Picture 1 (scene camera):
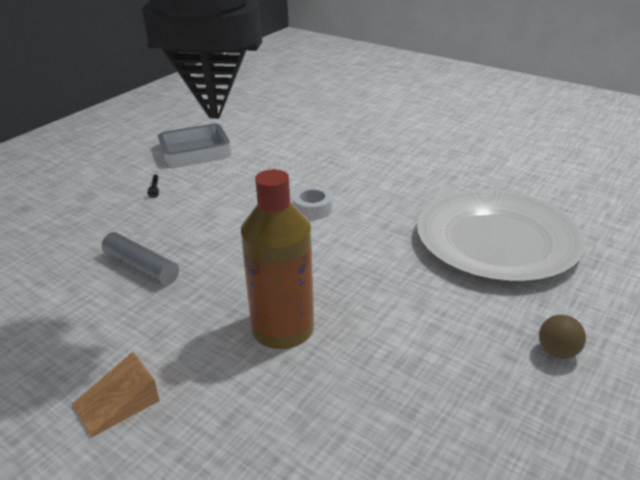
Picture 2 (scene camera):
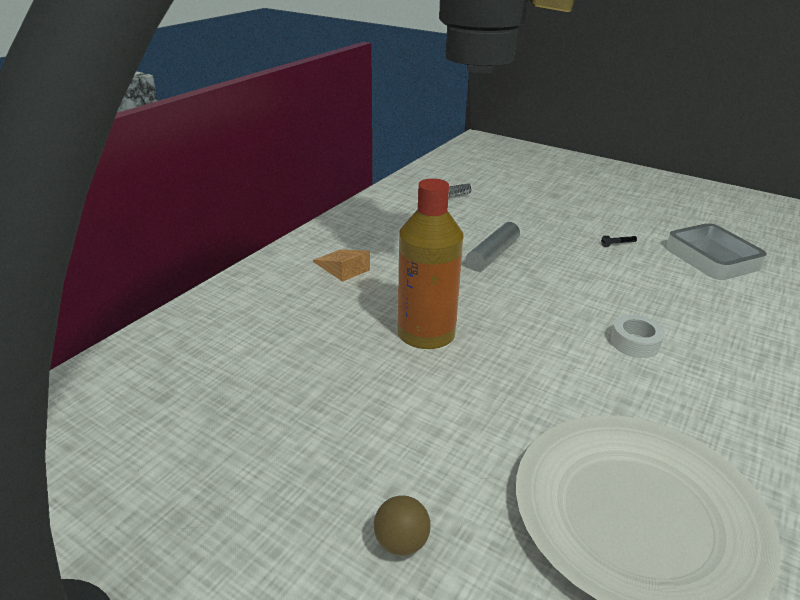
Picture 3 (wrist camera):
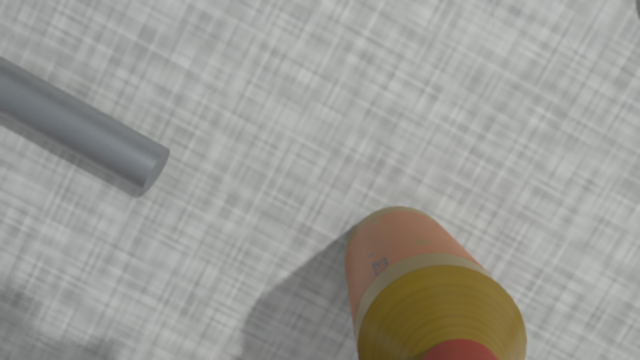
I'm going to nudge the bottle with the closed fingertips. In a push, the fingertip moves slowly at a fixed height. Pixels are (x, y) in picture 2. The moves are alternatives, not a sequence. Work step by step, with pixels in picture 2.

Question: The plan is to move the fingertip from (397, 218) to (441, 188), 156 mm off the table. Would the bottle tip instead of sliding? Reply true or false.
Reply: Center of mass: (429, 275)
The push is 156 mm up, and the edge of the base is 30 mm past the center of mass.
Tipping takes table friction over about 0.2, and most tables have more.
Answer: true

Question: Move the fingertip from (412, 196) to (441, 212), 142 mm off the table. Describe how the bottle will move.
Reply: Center of mass: (429, 275)
The push is 142 mm up, and the edge of the base is 30 mm past the center of mass.
Tipping takes table friction over about 0.2, and most tables have more.
Answer: It starts to tip over.
